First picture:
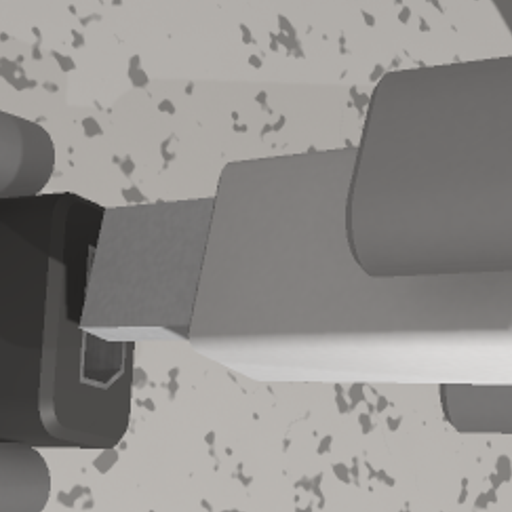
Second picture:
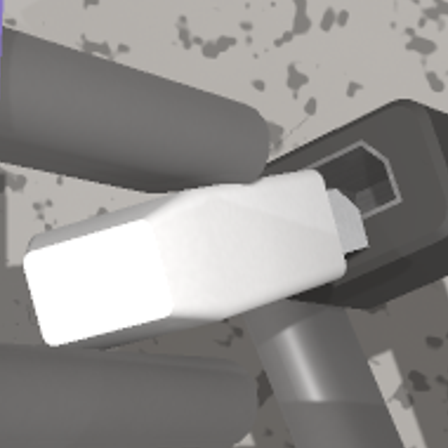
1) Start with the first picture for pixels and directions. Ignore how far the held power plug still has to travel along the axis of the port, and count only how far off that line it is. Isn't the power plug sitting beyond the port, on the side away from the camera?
No

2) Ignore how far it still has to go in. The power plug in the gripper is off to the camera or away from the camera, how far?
To the camera, 3 mm.

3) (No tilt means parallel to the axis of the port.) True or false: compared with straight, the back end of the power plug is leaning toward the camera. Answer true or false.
true

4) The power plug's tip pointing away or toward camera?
away

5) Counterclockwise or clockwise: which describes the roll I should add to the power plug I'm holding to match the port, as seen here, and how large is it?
Counterclockwise, 8.4°.

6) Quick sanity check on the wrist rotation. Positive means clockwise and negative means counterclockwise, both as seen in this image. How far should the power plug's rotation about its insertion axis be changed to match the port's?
-8.4°

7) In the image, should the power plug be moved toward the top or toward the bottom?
Bottom
